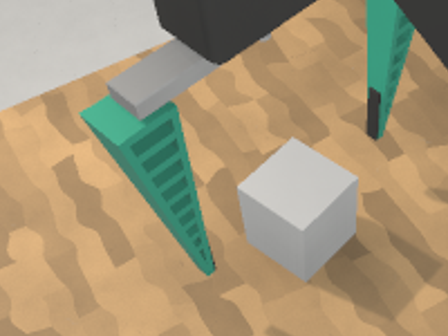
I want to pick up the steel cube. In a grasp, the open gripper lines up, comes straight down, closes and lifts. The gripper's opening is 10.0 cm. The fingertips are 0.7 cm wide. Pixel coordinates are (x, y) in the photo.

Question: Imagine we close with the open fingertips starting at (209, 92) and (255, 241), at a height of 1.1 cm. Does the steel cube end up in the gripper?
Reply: No
